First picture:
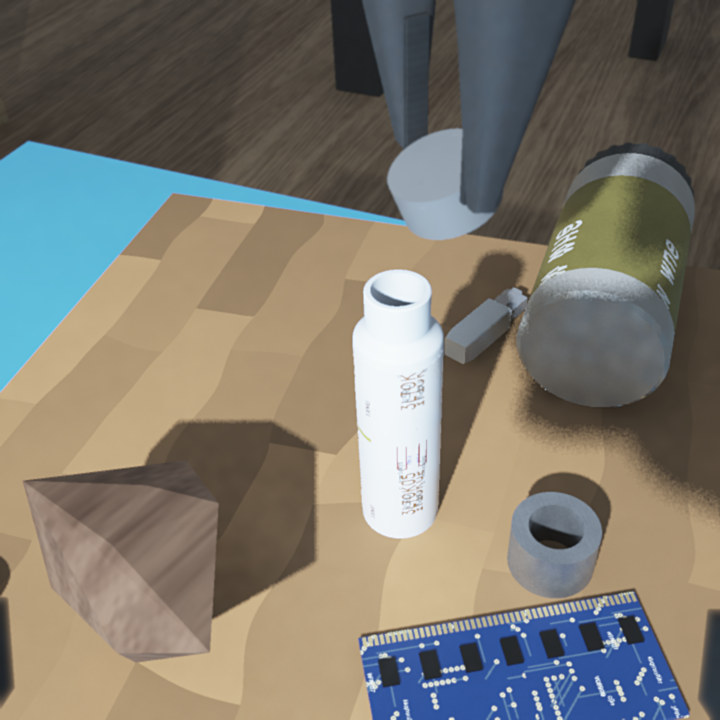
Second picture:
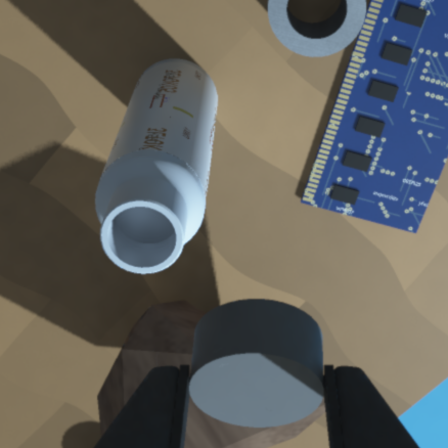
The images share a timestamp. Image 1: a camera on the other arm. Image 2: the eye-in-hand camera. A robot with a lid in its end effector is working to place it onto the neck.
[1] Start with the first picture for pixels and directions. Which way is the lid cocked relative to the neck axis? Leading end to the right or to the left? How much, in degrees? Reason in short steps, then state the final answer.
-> Leading end at (453,203)
10 mm back along its center line: (441,173)
If it were straight, that would be at (454,168)
The difference has a component of 13.2 px to the left
At about 4.06 px/mm, that's 13.2 / 4.06 = 3.3 mm
Its back end leans asin(3.3 / 10) = 19° that way, so its leading end points to the right
=> right, 19°
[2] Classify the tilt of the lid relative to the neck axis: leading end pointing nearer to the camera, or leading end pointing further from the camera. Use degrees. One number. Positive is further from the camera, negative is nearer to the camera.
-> 9
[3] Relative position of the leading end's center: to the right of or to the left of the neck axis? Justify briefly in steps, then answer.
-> Leading end at (453,203), neck at (397,289)
Gap along the axis ≈ 46.9 mm
Pushed straight on, it lands at (448,342)
Its miss has a component of 51.2 px to the right
Scale that way ≈ 3.33 px/mm
Offset = 51.2 / 3.33 = 15.4 mm
=> right
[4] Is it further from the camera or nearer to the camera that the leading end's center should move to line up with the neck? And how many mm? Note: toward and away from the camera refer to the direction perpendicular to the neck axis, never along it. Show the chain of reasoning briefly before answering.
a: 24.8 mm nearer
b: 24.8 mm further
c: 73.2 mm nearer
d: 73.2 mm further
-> The first picture: leading end at (453,203), neck at (397,289)
The second picture: leading end at (258,337), neck at (141,237)
Let g be the gap along the axis, d the offset away from the first picture's camera, and s the offset to the right in the first picture
s ≈ 15.4 mm
In the first picture it looks 21.6 mm out along the axis: 0.79 g + 0.61 d - 0.02 s = 21.6
In the second picture it looks 27.8 mm across the axis (right is positive): -0.97 d + 0.24 s = 27.8
Solving: g = 46.9 mm, d = -24.8 mm
=> b
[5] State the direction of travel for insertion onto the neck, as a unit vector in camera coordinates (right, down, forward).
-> [0.03, 0.74, 0.67]
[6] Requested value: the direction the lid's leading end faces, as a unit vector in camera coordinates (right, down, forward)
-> [0.36, 0.60, 0.71]
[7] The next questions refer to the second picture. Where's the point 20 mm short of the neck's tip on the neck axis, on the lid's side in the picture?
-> (132,277)
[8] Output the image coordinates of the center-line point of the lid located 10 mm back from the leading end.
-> (256,379)
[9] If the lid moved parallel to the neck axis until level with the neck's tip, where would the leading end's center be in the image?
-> (258,232)
